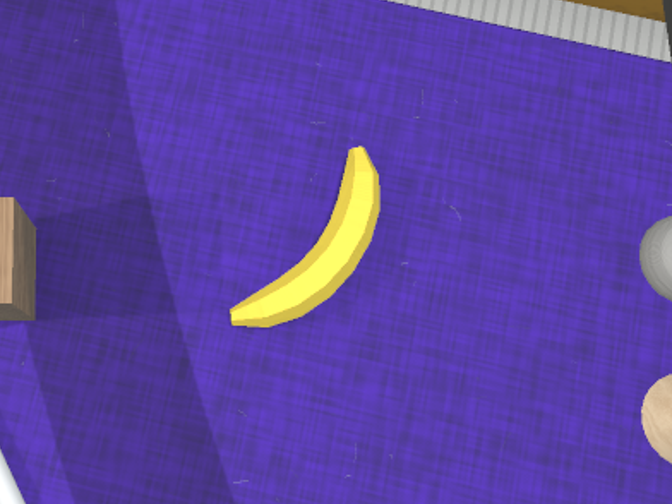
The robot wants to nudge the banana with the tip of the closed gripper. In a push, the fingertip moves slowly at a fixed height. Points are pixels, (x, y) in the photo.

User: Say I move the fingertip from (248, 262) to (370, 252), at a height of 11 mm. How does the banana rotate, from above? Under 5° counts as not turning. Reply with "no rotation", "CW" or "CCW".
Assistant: CCW
